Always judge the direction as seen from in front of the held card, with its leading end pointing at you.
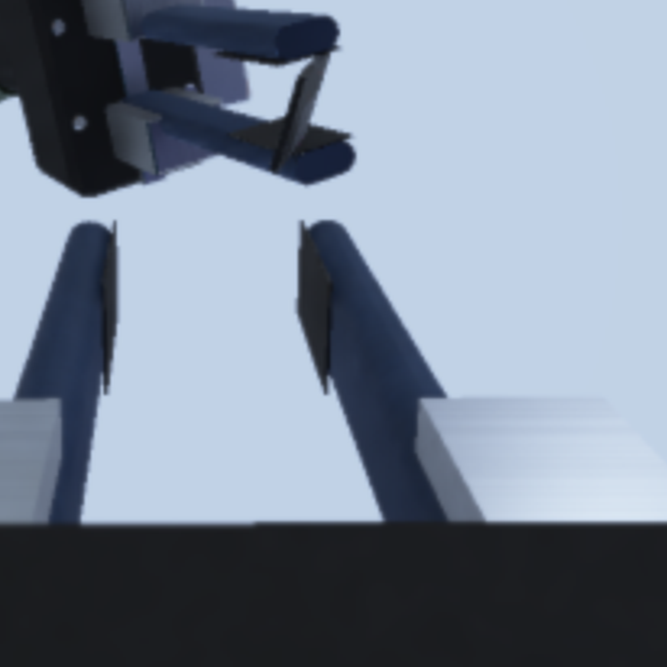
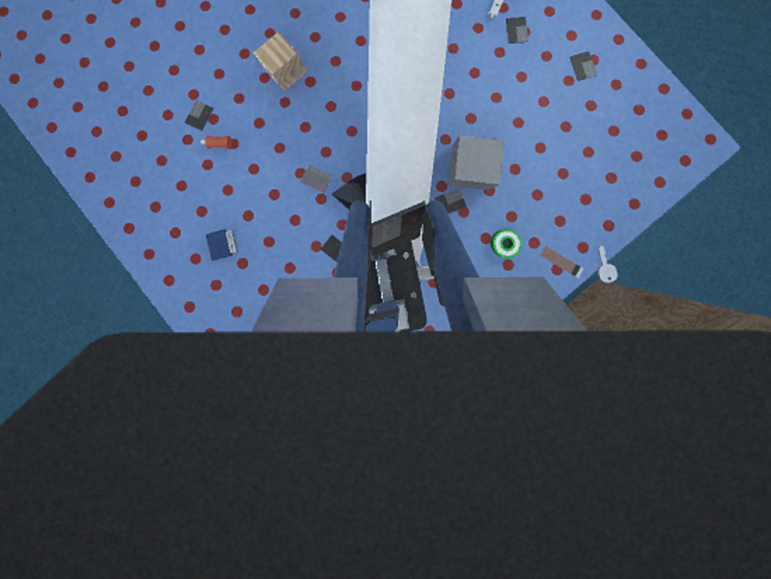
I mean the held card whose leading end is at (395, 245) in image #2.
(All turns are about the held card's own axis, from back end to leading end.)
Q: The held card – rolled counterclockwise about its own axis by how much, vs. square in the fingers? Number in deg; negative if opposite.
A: -24.8
